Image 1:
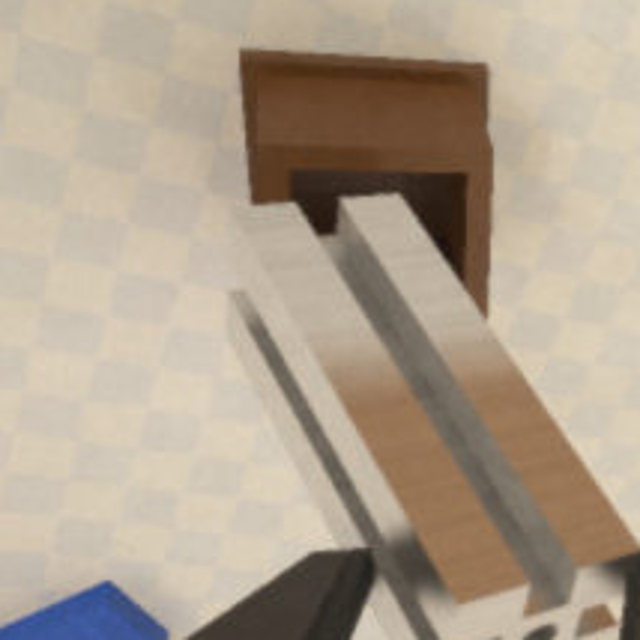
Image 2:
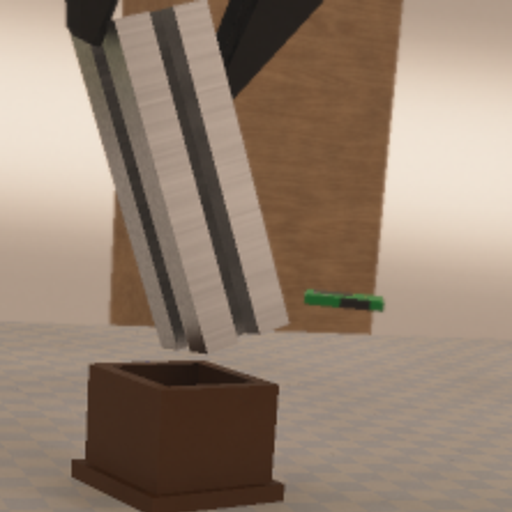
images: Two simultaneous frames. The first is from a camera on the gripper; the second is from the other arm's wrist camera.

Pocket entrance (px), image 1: [381, 242]
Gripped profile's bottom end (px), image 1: [312, 264]
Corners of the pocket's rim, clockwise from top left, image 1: [288, 168], [467, 173], [464, 307], [297, 310]
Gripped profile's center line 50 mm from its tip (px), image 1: [480, 542]
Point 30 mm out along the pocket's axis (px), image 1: [399, 370]
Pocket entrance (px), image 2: [183, 374]
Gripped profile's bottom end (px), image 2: [224, 336]
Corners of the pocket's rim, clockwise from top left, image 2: [111, 366], [198, 363], [256, 382], [167, 386]
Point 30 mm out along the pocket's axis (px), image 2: [192, 227]
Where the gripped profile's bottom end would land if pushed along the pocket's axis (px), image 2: [222, 374]
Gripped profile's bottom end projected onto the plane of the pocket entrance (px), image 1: [310, 232]
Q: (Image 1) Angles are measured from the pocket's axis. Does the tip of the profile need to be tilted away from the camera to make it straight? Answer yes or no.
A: yes
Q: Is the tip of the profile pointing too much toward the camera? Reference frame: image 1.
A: Yes
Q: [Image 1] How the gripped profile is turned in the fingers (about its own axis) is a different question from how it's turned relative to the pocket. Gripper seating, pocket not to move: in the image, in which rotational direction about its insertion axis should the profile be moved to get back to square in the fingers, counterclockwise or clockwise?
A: Counterclockwise
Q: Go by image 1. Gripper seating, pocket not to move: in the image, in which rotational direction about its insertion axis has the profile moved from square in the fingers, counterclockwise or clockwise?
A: Clockwise
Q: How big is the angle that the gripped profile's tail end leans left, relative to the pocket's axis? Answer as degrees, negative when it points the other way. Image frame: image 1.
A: -17
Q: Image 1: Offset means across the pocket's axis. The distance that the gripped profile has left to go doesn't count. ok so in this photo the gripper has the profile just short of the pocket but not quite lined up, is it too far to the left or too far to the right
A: too far to the left
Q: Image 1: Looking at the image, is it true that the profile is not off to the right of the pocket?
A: Yes
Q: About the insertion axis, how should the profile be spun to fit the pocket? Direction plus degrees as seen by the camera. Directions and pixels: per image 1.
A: CCW 4°
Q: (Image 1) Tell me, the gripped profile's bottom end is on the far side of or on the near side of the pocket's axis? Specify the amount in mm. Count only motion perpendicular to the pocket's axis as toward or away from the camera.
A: Near side, 2 mm
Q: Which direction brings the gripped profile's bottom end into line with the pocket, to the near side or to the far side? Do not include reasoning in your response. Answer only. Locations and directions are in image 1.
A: Far side
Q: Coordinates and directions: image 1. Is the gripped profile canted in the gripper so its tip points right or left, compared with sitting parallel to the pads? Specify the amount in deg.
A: Left, 31°
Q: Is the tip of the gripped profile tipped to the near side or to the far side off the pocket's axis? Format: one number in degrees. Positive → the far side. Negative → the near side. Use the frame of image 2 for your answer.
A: +3
